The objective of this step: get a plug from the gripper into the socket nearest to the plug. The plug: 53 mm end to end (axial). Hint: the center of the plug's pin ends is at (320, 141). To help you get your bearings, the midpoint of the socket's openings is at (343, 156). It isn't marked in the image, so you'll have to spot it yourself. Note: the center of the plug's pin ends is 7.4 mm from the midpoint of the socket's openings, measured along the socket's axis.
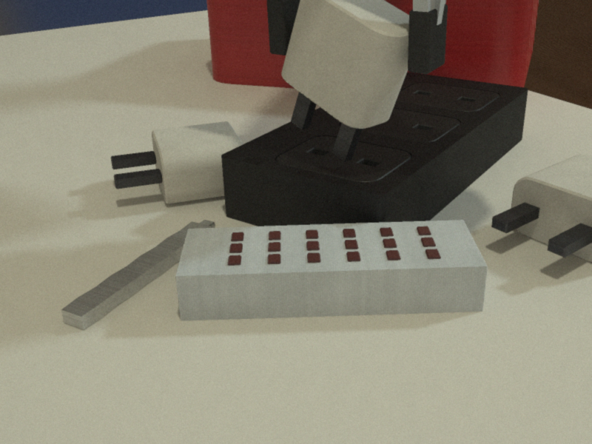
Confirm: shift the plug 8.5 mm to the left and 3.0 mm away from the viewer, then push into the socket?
Not yet. That move goes the wrong way. Tilt the plug's back end 16° to the left and 12° away from the viewer, pivoting on its tip. Roll it 10° anticlockwise, as seen from its back end. Move the plug 8.5 mm to the right and 3.0 mm away from the viewer. Then guide it straight in.
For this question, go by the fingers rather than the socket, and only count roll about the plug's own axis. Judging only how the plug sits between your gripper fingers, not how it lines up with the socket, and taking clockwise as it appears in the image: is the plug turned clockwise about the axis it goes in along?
Yes
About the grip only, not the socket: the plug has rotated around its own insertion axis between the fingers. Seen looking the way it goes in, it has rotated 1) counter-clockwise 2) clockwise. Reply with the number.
2
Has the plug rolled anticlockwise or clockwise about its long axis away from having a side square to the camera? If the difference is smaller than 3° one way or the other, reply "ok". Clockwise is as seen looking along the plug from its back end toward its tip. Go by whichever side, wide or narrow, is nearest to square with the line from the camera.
Clockwise
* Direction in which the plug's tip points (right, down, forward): [-0.24, 0.76, 0.61]
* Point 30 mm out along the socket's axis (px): (343, 77)
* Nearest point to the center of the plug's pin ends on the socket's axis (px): (343, 138)
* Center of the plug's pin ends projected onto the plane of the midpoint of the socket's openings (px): (320, 160)
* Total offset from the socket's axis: 9.0 mm
